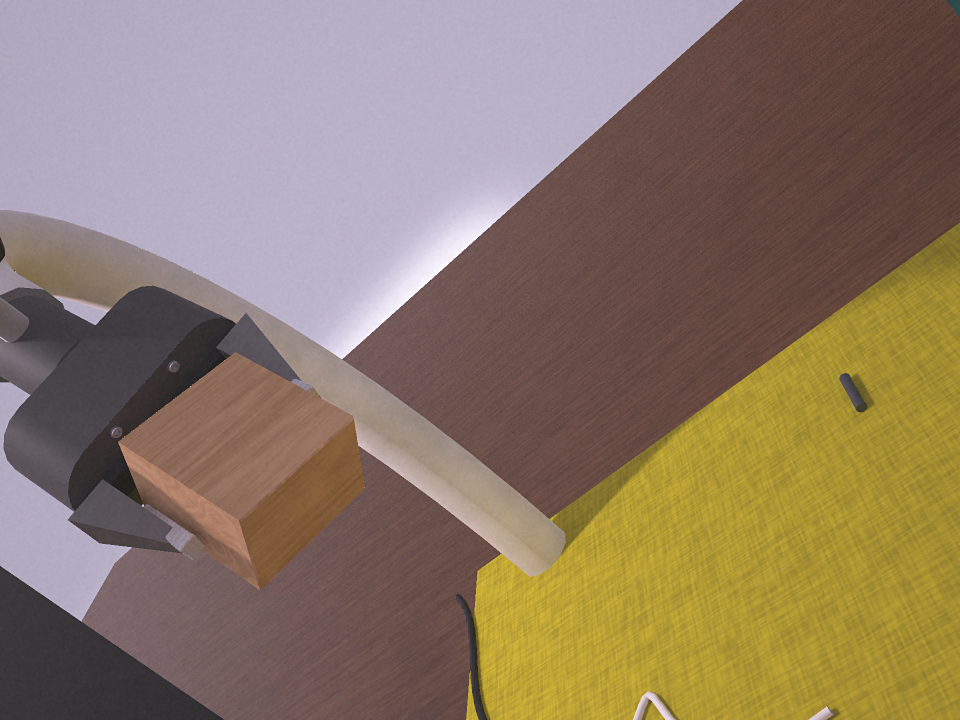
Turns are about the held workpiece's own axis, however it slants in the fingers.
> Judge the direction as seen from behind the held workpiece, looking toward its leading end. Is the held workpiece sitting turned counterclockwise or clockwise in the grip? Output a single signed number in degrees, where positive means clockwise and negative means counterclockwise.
-17
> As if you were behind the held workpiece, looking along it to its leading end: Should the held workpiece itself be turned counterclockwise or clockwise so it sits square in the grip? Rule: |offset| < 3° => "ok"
Clockwise
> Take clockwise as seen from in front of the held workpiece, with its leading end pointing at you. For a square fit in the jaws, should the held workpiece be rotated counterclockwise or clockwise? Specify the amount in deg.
Counterclockwise, 17°
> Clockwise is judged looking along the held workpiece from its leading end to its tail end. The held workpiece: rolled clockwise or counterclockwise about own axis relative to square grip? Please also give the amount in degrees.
Clockwise, 17°
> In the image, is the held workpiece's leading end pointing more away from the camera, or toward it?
Toward
